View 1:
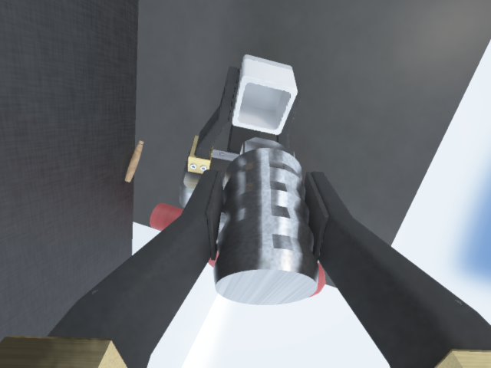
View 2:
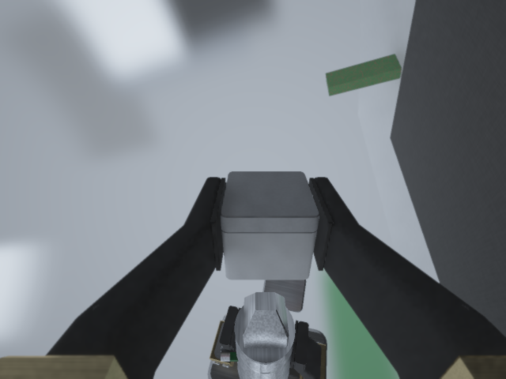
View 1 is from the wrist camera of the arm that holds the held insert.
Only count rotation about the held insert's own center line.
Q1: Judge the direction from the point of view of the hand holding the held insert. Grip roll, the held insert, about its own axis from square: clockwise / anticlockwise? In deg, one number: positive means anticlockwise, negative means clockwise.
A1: -13
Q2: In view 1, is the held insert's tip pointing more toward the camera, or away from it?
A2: Away
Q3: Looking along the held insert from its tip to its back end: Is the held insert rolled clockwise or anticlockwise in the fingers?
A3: Anticlockwise
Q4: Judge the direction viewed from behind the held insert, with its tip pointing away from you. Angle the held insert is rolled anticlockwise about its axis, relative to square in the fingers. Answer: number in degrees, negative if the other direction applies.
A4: -13
